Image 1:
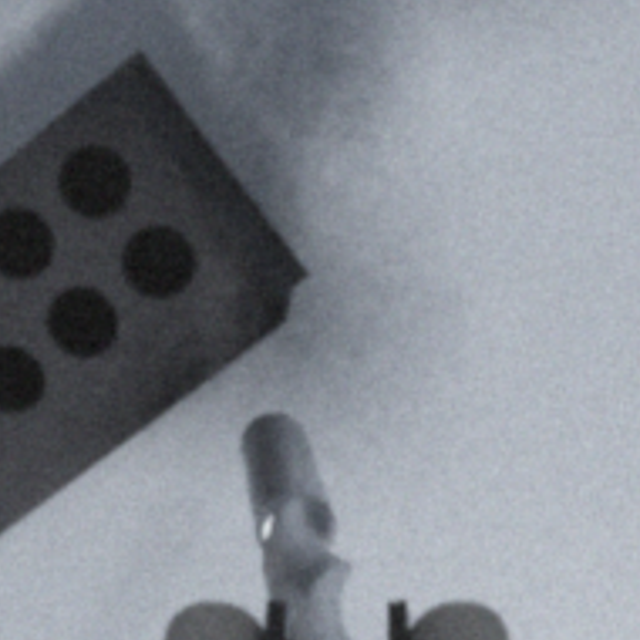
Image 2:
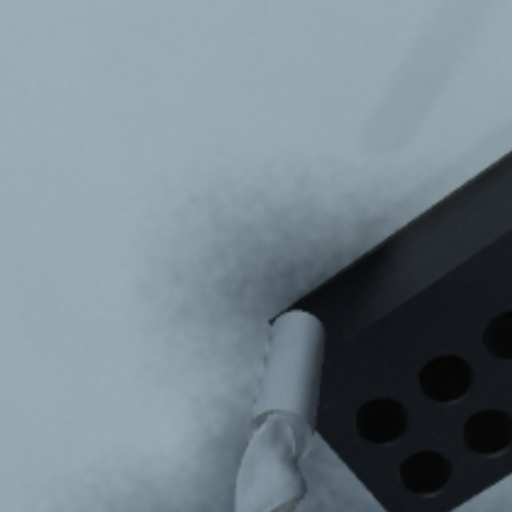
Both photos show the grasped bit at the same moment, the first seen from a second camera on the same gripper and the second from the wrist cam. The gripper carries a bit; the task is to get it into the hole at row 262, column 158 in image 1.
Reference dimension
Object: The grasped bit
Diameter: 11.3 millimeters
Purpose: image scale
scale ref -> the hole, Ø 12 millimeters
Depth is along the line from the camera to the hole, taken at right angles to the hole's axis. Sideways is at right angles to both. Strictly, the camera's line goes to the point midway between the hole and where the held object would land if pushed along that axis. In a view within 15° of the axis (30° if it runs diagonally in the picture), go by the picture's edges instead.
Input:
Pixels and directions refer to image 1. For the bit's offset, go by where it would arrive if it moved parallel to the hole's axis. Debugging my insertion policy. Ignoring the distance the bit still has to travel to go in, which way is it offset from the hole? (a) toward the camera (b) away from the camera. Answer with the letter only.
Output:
b
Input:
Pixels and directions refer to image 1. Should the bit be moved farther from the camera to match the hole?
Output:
No
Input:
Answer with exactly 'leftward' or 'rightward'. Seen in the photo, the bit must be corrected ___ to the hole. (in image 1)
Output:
leftward
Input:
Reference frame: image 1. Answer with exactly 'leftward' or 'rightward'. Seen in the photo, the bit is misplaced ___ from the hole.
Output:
rightward
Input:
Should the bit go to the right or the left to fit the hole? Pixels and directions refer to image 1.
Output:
It should go to the left.
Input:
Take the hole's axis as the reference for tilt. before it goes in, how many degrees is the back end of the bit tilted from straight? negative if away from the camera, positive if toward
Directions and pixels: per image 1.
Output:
+4°
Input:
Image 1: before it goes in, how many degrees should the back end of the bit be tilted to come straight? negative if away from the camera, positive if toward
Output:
-4°
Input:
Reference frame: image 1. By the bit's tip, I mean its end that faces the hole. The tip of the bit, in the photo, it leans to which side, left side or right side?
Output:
left
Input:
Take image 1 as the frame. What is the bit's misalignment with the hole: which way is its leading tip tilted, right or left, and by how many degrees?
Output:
Left, 7 degrees
